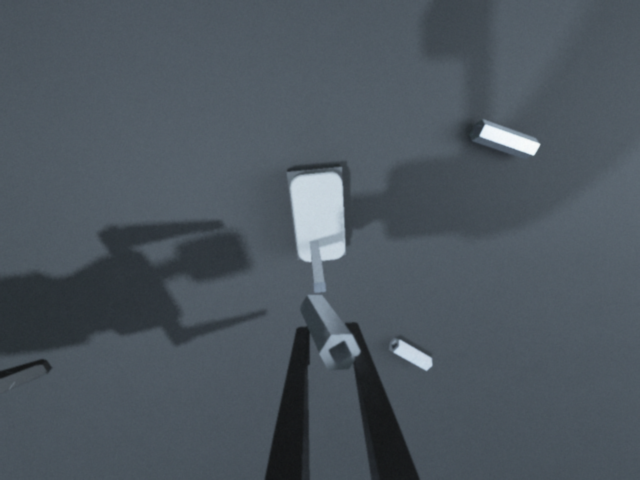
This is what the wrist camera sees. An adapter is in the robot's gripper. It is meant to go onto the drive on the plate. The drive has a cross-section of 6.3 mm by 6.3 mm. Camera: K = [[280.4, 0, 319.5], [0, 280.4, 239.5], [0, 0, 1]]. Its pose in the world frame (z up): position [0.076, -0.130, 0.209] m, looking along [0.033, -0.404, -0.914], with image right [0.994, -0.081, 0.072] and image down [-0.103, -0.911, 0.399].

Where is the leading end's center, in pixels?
(313, 307)

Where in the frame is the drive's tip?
(319, 287)

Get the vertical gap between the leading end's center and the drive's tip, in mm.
13.9

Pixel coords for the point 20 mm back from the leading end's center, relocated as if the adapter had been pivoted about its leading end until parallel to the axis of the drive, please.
(315, 335)

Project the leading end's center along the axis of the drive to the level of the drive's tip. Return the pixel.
(312, 291)

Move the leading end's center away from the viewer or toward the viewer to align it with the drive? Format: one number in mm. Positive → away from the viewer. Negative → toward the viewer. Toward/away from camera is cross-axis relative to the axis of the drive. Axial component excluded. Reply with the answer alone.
-2.1

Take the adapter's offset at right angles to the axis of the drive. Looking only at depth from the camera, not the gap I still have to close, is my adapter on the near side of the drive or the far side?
It's on the far side.

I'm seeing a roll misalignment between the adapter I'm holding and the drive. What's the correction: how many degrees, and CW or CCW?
19° CW

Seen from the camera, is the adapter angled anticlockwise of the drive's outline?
Yes

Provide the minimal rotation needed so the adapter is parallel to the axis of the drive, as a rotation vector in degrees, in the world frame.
[16, -11, 0]

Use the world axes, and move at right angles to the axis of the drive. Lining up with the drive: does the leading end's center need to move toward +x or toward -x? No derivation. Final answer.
+x

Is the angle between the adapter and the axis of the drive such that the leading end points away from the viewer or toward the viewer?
away

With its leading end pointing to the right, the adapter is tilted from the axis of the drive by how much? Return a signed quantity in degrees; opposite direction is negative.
-10

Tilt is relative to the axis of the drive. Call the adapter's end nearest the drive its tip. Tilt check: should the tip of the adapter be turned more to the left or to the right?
right

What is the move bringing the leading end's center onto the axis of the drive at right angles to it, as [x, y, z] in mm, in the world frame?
[4.3, 2.1, 0.0]

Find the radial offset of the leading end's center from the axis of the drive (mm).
4.8

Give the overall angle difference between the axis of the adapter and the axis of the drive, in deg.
19
